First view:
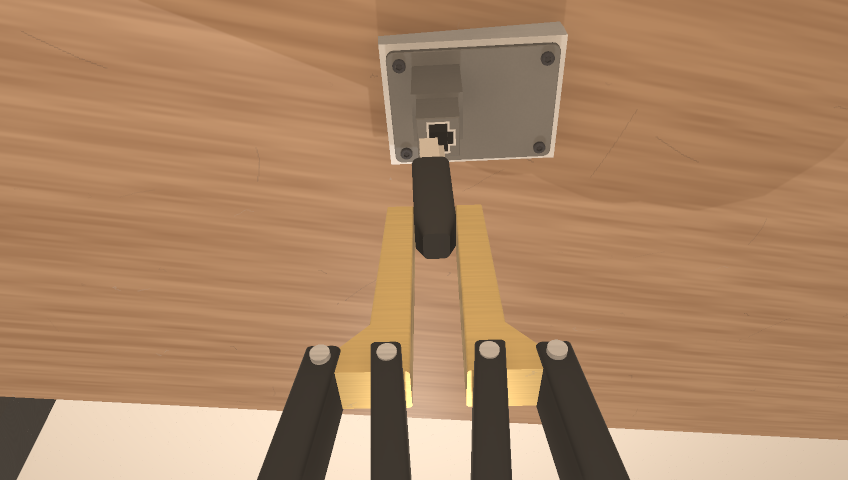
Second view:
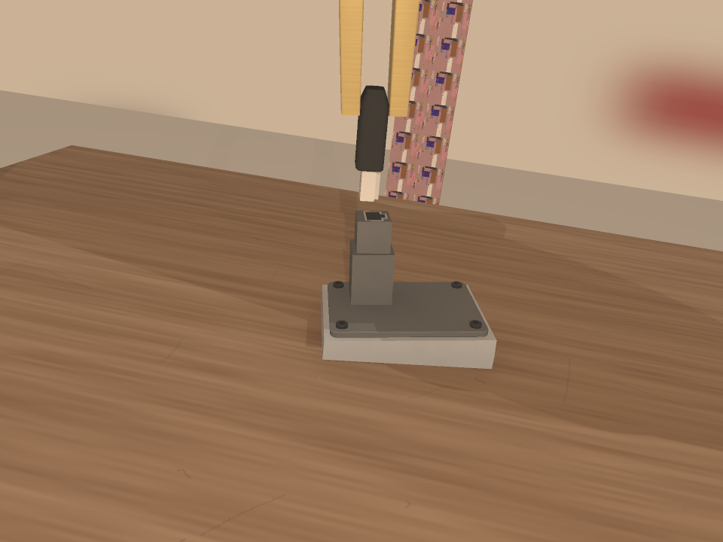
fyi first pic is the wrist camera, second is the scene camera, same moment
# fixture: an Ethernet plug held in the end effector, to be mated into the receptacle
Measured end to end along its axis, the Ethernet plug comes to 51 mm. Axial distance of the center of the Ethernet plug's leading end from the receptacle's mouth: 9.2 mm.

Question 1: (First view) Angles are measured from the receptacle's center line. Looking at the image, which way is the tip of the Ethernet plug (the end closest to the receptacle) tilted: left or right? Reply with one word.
left

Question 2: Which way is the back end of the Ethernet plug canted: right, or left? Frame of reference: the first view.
It's canted right.

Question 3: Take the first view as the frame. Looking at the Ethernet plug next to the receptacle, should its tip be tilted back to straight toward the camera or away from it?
Its tip should be tilted back away from the camera.

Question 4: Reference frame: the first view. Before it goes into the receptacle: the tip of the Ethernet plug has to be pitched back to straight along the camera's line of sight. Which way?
Away from the lens

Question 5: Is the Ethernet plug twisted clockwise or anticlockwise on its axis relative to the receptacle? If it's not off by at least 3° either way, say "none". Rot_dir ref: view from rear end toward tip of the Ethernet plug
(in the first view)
none
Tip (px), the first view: (428, 151)
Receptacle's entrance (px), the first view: (438, 138)
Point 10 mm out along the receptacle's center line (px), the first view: (439, 152)
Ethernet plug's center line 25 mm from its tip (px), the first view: (432, 193)
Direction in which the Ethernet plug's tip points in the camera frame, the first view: [-0.04, -0.68, 0.74]
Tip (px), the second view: (366, 197)
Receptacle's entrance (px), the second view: (373, 216)
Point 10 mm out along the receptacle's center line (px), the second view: (374, 196)
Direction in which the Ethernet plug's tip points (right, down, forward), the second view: [-0.08, 0.90, 0.43]
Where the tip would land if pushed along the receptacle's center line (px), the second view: (365, 215)
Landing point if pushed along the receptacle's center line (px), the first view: (428, 138)
